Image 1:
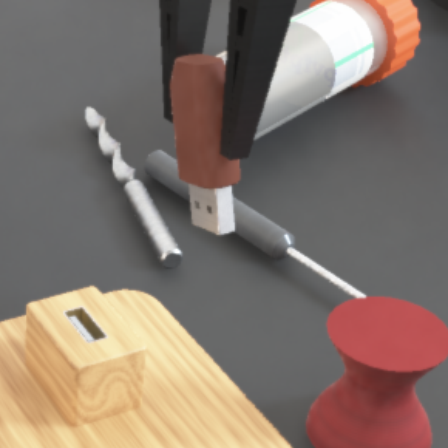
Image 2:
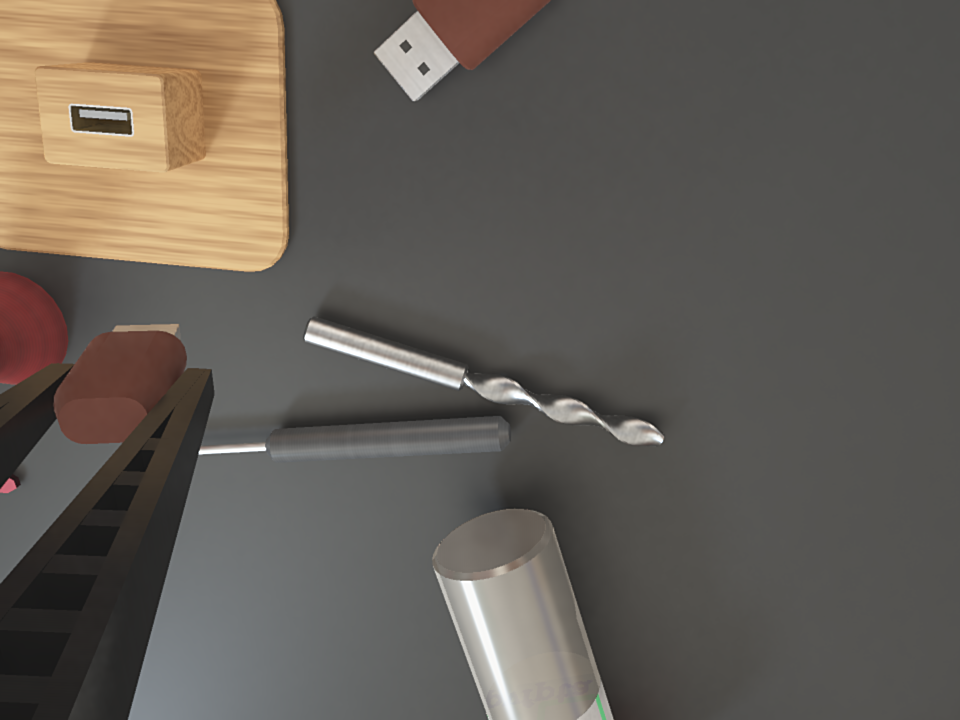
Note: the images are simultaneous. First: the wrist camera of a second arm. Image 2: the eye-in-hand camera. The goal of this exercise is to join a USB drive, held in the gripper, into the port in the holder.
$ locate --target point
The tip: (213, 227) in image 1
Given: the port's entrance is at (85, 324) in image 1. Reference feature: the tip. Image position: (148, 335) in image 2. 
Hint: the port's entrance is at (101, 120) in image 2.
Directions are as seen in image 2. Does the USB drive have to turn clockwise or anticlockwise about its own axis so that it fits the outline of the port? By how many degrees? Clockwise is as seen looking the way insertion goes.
clockwise, 1.5 deg
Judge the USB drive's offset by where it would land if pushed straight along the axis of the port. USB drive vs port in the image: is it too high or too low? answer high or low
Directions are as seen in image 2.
low
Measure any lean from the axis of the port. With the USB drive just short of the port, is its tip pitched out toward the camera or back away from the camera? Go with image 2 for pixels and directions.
Back away from the camera
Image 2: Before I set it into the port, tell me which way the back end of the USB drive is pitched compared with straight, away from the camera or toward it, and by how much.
Toward the camera by 16.2°
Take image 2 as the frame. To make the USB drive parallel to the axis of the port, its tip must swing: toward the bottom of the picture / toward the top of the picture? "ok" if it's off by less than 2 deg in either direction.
down
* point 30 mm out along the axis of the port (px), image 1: (90, 213)
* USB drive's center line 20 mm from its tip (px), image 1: (206, 147)
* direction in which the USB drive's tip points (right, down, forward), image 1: [0.13, 0.94, 0.32]
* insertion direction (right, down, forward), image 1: [0.00, 0.83, 0.56]
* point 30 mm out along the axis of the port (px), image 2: (3, 139)
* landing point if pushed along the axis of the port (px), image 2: (169, 321)
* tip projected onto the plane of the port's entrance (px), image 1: (210, 259)
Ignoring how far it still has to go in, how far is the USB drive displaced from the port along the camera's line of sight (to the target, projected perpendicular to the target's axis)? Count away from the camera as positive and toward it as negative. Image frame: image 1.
+30.3 mm
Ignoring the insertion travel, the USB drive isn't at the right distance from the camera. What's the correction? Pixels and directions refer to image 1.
Bring it closer to the camera.
